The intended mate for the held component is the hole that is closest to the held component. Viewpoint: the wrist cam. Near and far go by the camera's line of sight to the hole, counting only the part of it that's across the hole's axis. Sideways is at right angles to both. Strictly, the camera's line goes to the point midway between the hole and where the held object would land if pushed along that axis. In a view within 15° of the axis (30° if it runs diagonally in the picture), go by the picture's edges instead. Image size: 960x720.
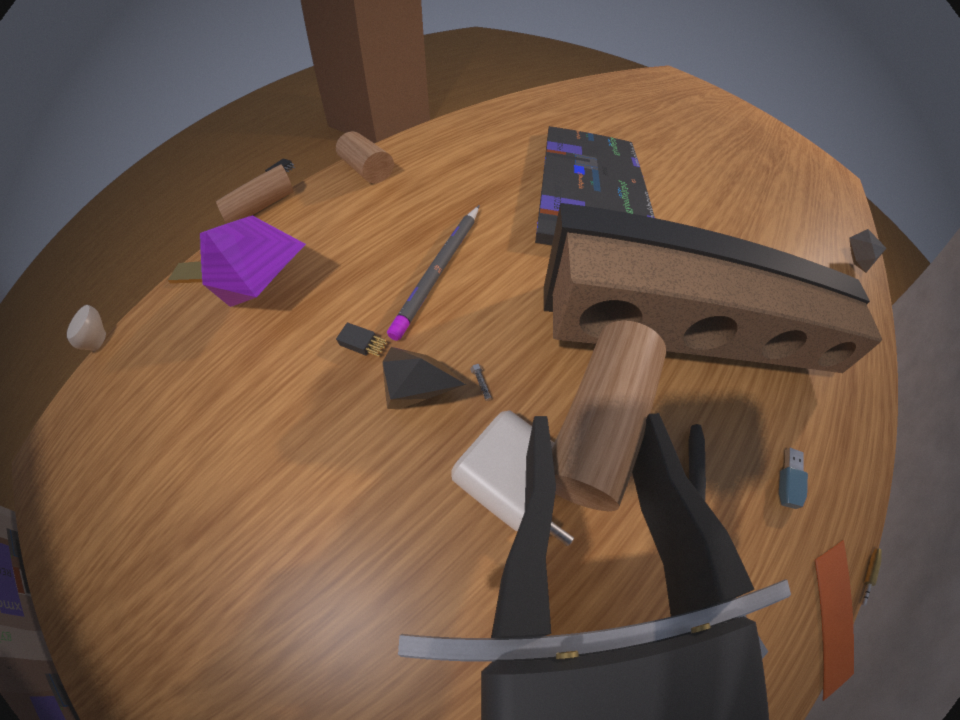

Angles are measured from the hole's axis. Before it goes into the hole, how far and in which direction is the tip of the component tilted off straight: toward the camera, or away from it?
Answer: 9° away from the camera

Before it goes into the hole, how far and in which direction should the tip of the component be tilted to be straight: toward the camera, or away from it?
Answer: 9° toward the camera

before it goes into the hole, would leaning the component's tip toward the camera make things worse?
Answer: no

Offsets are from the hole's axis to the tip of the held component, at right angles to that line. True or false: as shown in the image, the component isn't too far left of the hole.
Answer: True

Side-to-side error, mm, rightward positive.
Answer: 7.4 mm

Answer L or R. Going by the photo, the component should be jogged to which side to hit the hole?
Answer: L

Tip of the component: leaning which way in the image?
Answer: Right

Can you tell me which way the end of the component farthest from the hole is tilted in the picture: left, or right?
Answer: Left

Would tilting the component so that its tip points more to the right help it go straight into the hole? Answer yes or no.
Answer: no

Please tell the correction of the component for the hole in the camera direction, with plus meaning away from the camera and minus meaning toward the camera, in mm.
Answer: +4.8 mm
